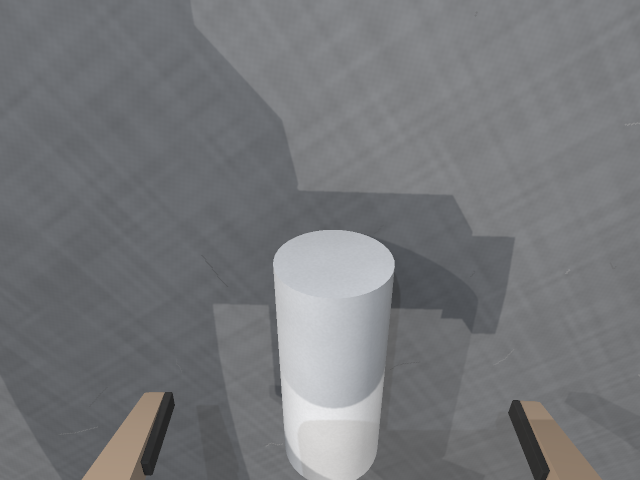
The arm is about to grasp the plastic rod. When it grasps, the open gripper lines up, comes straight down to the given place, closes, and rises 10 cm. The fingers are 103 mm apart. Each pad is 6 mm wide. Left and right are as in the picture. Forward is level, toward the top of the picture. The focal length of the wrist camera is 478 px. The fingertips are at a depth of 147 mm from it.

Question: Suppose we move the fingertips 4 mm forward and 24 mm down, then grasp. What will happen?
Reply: It's held firmly, and lifts cleanly.

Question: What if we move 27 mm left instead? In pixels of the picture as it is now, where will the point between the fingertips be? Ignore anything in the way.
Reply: (255, 401)

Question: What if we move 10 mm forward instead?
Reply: (343, 378)
